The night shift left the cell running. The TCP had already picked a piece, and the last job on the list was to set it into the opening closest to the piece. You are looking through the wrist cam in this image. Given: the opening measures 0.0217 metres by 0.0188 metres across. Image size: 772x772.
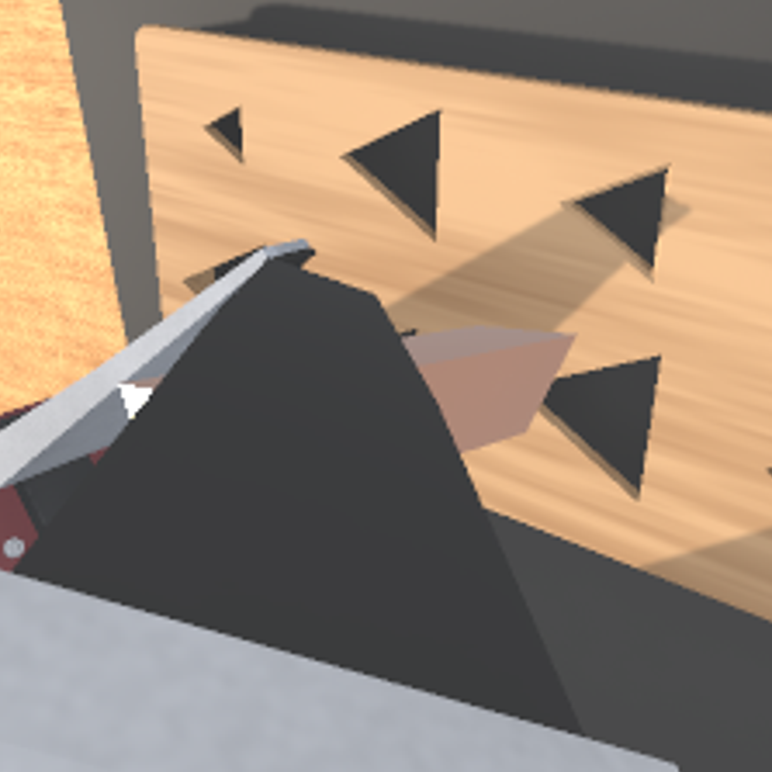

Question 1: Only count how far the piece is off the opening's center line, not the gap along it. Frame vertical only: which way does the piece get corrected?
Toward the top
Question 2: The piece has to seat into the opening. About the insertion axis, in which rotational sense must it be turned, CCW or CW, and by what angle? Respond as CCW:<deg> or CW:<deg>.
CCW:16
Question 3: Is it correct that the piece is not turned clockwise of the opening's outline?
No
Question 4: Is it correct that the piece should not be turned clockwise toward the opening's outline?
Yes
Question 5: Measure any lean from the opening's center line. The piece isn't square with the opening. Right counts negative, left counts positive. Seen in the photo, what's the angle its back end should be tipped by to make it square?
-11°
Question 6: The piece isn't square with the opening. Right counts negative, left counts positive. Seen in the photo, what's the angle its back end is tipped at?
11°
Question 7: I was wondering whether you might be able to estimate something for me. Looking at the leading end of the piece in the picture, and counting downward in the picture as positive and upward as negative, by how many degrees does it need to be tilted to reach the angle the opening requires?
-14°
